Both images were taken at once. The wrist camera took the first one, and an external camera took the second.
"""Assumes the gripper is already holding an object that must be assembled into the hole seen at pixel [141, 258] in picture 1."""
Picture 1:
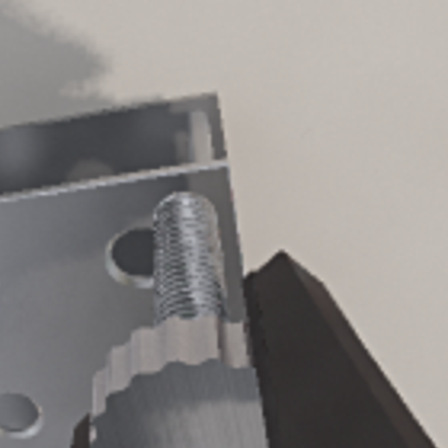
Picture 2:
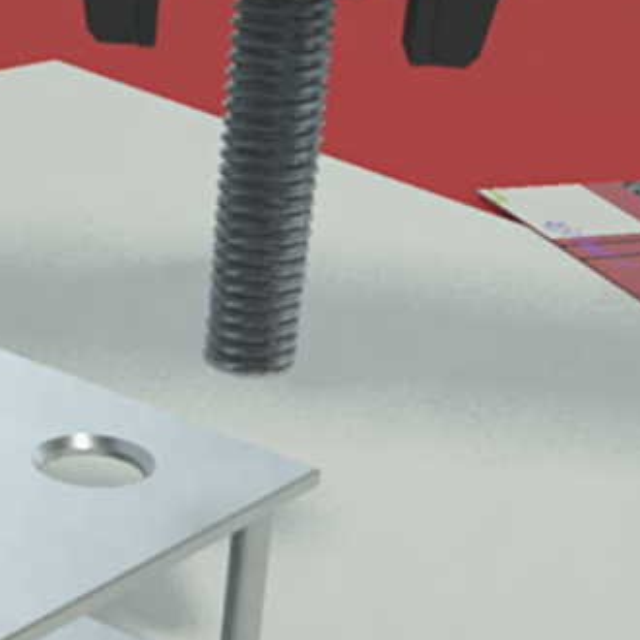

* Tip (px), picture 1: [184, 218]
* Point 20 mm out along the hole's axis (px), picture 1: [140, 317]
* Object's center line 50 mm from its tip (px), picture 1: [196, 406]
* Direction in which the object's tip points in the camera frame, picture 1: [-0.04, -0.55, 0.84]
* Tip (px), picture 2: [249, 360]
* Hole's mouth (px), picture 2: [93, 460]
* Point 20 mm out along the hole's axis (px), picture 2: [104, 304]
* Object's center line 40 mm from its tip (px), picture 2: [281, 34]
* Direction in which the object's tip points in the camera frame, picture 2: [-0.08, 0.91, 0.40]
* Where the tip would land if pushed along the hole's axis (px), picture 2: [240, 452]
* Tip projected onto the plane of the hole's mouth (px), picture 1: [182, 187]
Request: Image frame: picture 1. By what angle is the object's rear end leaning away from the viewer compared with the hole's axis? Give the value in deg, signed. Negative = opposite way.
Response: 0
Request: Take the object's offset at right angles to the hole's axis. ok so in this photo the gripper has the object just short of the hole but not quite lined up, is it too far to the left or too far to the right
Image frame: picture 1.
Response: too far to the right
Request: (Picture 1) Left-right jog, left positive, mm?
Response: 8.5 mm
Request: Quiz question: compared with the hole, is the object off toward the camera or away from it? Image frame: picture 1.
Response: Toward it
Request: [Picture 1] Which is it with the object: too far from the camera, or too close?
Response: Too close to the camera, 16.4 mm.
